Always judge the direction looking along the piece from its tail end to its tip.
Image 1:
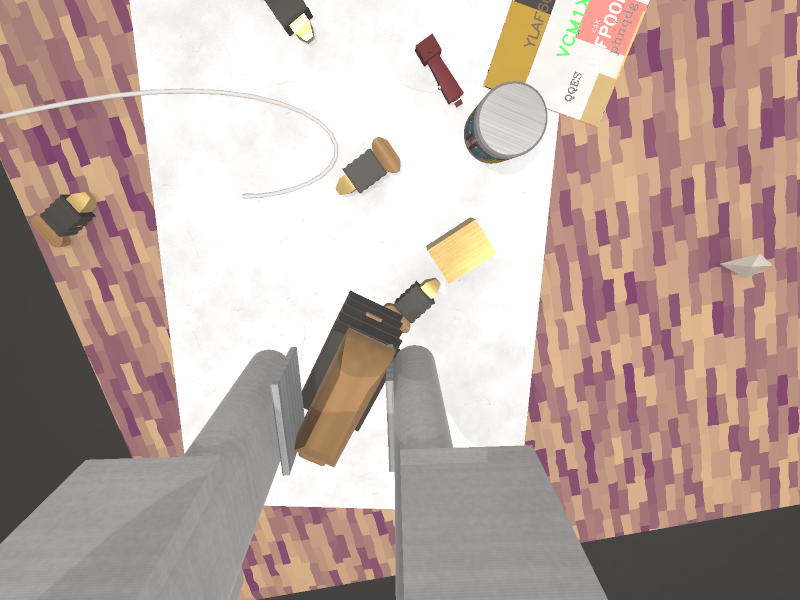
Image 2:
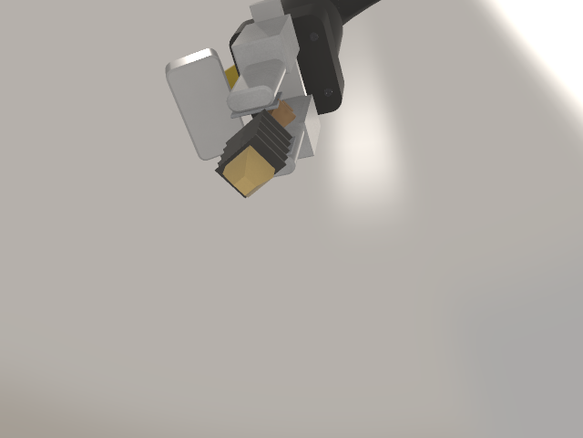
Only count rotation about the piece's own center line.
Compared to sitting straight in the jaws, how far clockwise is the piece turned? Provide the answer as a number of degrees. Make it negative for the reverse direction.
28
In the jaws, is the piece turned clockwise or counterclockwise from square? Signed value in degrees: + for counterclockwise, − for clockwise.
-28
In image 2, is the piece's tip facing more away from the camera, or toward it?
toward
